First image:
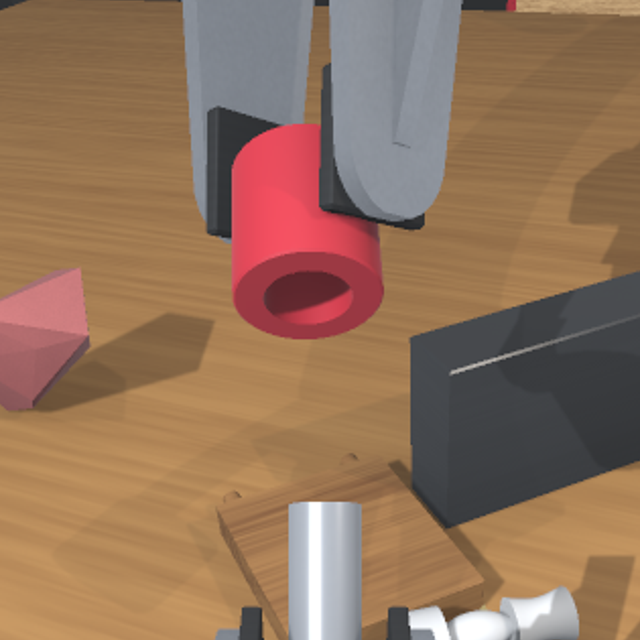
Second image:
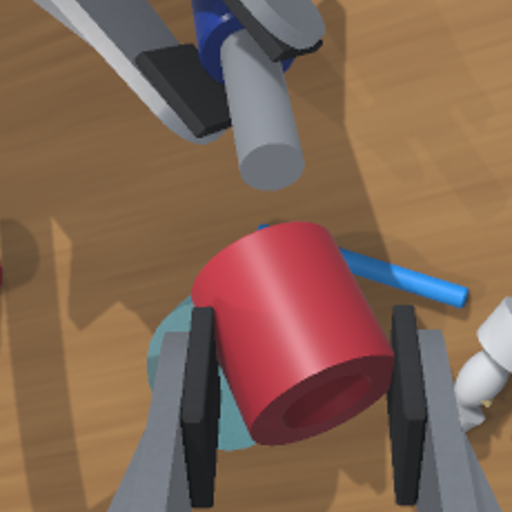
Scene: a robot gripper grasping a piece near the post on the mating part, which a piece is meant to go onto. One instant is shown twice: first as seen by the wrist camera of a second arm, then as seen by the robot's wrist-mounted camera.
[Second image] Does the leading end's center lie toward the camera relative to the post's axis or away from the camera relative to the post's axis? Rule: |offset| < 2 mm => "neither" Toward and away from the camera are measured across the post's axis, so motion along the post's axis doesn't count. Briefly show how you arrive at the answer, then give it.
The second image: leading end at [262, 268], post at [272, 167]
The first image: leading end at [308, 298], post at [325, 504]
Let g be the gap along the axis, d the offset away from the second image's camera, and s the offset to the right in the second image
s ≈ -3.8 mm
In the second image it looks 12.0 mm out along the axis: 0.7 g + 0.72 d + 0.01 s = 12.0
In the first image it looks 25.7 mm out along the axis: 1.0 g - 0.07 d - 0.06 s = 25.7
Solving: g = 24.9 mm, d = -7.5 mm
Final answer: Toward

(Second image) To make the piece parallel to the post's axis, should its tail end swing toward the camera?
Yes

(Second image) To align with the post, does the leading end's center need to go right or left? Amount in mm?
Right, 3.8 mm
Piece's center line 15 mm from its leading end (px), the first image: [303, 203]
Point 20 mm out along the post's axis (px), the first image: [325, 355]
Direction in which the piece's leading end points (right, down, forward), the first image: [0.04, 0.92, -0.38]
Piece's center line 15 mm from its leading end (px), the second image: [312, 371]
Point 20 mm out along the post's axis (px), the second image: [293, 270]
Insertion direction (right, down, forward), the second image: [-0.18, -0.70, 0.69]
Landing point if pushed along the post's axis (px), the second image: [238, 134]
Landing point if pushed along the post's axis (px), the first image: [307, 498]

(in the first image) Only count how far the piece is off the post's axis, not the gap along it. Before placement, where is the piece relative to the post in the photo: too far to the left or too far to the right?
It's too far to the left.

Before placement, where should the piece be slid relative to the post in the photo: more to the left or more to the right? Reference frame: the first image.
It should be slid more to the right.

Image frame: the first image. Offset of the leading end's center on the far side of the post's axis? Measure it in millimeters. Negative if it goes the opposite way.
-8.1

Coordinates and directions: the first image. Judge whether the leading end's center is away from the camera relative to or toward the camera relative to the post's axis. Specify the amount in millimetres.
Toward, 8.1 mm
